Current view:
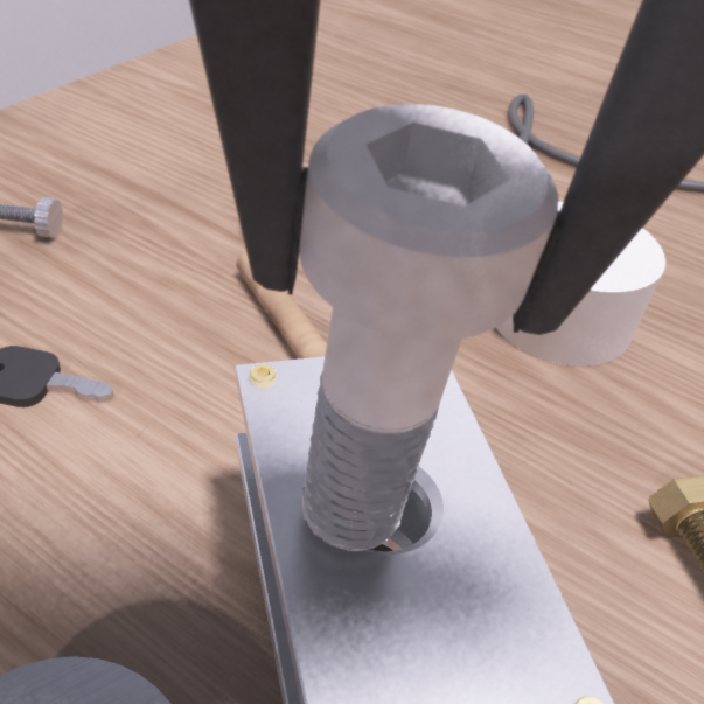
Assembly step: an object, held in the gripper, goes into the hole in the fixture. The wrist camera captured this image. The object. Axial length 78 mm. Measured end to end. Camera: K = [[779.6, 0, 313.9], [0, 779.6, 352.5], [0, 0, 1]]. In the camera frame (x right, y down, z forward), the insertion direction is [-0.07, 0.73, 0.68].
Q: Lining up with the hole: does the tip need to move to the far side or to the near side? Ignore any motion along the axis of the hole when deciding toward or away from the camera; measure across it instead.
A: Far side
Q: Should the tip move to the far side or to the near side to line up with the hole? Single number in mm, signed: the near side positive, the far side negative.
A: -5.1
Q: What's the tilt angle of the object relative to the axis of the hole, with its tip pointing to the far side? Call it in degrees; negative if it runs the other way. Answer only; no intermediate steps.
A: 4
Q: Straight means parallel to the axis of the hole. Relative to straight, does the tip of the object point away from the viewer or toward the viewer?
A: away
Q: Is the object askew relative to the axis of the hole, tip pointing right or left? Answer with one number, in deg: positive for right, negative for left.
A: -3
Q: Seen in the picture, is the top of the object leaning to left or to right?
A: right
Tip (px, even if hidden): [350, 507]
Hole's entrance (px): [381, 500]
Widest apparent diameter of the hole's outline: 106 px
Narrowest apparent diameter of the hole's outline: 84 px
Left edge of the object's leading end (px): [305, 496]
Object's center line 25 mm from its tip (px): [370, 428]
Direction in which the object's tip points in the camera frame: [-0.10, 0.68, 0.73]
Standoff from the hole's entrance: 2.5 mm
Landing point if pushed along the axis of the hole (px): [349, 515]
